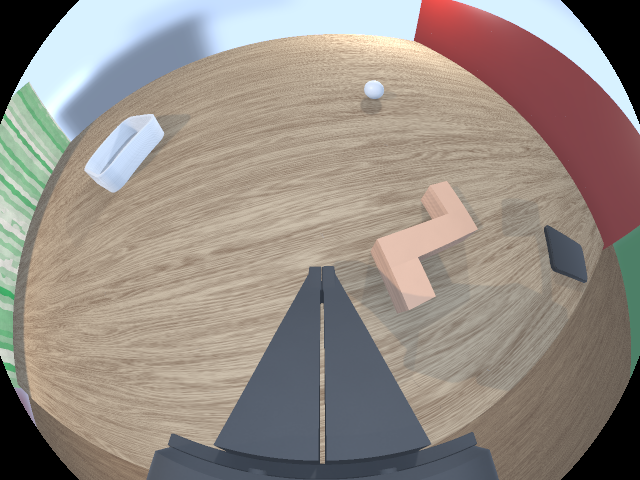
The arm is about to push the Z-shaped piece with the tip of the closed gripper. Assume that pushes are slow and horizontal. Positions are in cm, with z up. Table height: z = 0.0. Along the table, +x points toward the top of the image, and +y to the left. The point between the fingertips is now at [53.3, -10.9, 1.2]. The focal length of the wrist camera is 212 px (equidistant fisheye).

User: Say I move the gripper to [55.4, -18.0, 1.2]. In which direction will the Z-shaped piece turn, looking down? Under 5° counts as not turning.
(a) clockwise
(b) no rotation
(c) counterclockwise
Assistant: b

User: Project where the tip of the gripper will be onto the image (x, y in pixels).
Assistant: [408, 246]

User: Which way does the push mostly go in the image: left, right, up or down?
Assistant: right

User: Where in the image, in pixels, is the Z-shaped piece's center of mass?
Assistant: [428, 239]
